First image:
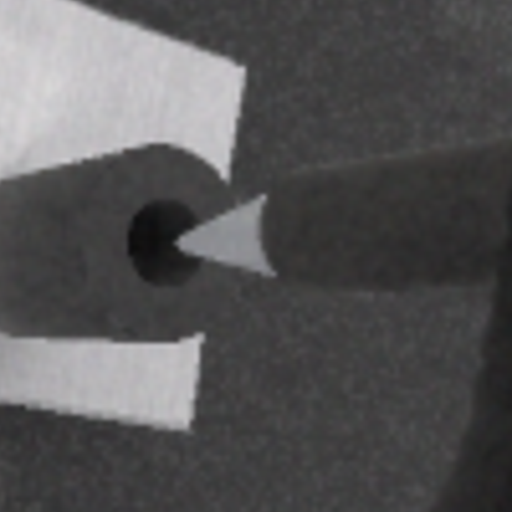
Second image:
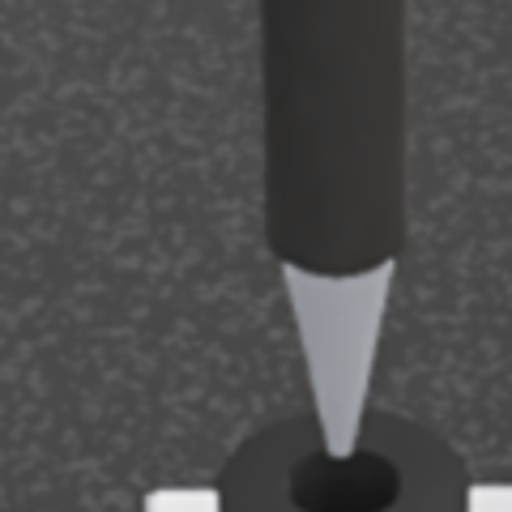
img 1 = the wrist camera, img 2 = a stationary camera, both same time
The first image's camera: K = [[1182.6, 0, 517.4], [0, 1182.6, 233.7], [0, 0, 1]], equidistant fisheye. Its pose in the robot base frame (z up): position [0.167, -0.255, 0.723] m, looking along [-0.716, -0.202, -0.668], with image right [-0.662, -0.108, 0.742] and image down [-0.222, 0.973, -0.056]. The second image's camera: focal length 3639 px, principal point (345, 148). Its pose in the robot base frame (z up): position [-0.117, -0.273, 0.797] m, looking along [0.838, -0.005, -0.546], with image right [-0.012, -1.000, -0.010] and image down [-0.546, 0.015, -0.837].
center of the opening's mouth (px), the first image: (166, 242)
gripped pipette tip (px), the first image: (185, 243)
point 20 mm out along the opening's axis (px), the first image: (283, 231)
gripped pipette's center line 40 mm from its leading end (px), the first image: (476, 215)
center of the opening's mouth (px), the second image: (343, 483)
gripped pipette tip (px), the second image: (340, 449)
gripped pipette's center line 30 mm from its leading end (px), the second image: (336, 124)
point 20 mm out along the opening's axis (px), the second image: (340, 274)
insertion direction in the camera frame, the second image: [0.01, 0.84, 0.55]
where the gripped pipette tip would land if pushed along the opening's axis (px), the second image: (341, 484)
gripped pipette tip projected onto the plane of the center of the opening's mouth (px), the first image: (167, 244)
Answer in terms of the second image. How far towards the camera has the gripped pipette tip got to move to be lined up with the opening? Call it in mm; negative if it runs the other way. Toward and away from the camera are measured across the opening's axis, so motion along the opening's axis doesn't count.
0
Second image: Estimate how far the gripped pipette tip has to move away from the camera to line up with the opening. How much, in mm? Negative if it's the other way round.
0
